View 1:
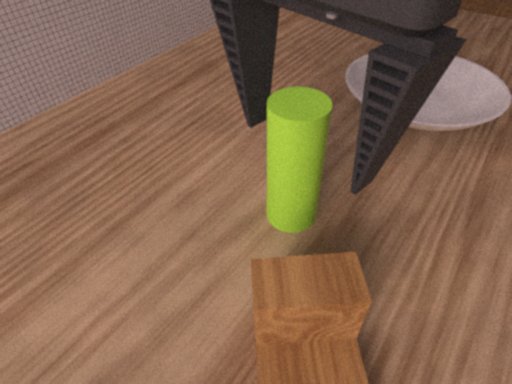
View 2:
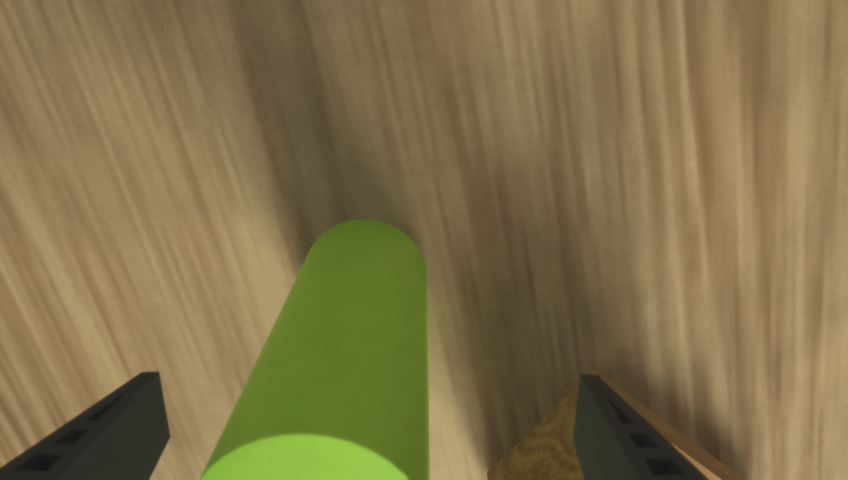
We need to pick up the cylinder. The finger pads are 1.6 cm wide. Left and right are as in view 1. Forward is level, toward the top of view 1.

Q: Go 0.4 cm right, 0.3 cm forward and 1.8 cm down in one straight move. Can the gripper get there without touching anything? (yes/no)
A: yes
